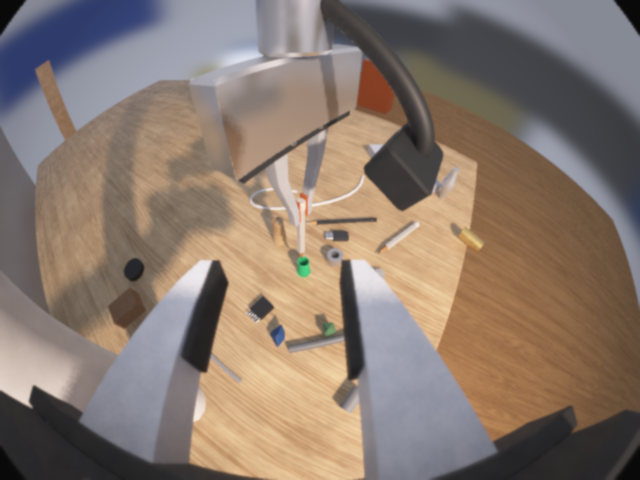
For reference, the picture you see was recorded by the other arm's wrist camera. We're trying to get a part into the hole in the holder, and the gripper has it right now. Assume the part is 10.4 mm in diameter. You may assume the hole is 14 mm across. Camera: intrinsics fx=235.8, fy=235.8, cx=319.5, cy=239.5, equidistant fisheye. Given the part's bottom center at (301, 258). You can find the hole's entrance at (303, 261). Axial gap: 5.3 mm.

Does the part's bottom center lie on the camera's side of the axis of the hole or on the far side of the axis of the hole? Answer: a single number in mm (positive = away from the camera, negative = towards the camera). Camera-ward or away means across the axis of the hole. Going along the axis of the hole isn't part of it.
2.3

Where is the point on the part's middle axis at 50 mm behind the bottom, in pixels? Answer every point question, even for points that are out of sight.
(301, 236)

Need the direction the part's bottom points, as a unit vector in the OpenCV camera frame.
[-0.05, 0.58, 0.81]

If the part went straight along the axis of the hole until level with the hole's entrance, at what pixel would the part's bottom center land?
(301, 260)

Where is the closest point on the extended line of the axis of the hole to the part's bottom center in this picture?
(303, 259)

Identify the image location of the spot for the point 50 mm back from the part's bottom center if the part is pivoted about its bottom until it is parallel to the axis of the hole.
(301, 236)
